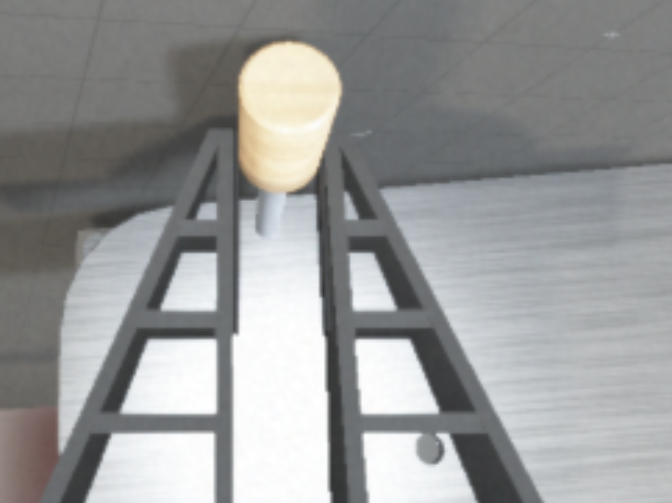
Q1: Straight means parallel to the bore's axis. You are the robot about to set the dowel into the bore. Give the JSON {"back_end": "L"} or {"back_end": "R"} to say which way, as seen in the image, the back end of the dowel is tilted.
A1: {"back_end": "R"}
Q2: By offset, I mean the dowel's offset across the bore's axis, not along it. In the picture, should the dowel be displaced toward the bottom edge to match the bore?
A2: Yes
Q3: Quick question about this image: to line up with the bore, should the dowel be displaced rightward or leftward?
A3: It should be displaced rightward.
